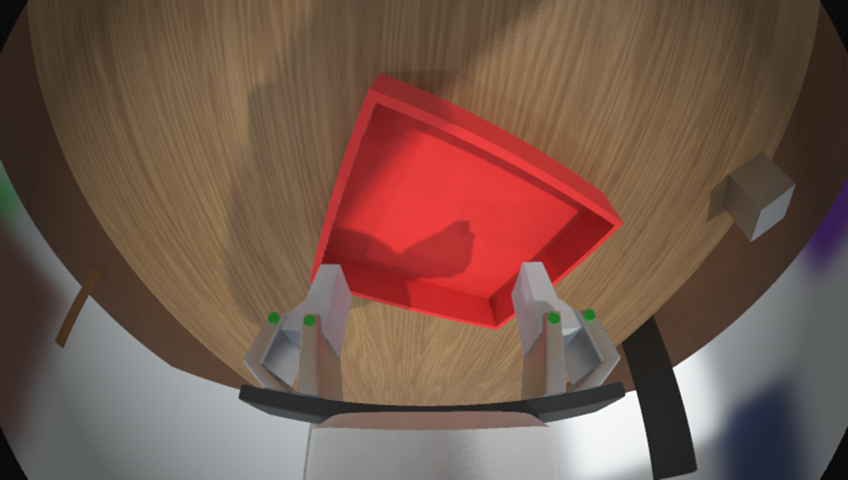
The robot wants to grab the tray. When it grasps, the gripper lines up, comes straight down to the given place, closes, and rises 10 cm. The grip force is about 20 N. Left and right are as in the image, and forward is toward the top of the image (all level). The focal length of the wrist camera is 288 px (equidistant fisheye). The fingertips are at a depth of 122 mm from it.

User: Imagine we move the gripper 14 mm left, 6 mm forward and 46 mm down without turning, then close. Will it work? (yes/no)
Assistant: no

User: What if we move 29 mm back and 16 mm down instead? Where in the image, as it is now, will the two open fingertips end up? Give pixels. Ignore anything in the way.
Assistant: (362, 289) and (498, 288)

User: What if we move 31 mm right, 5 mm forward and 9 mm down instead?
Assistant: (417, 258) and (575, 255)

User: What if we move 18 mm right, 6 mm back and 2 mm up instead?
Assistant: (387, 294) and (550, 290)
